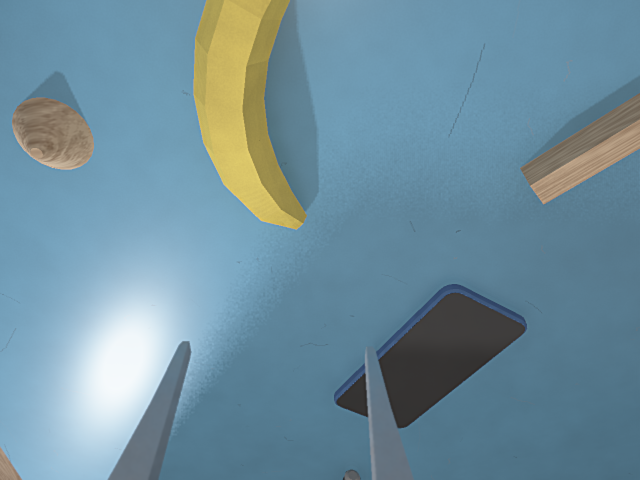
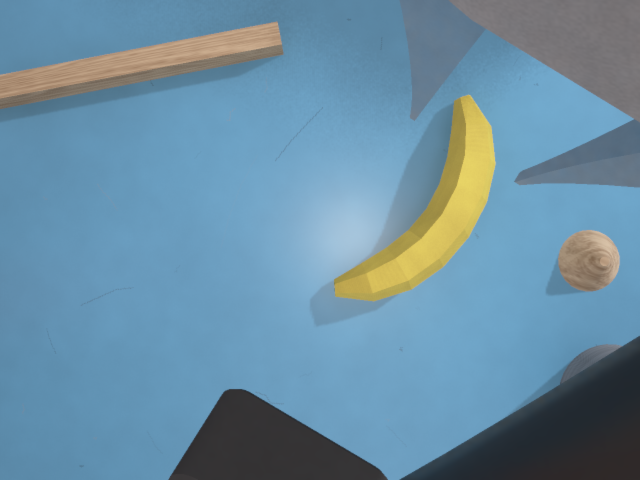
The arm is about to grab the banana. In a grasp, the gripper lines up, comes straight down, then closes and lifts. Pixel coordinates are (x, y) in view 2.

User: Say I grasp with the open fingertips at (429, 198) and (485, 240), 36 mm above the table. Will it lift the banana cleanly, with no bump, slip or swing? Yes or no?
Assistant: No
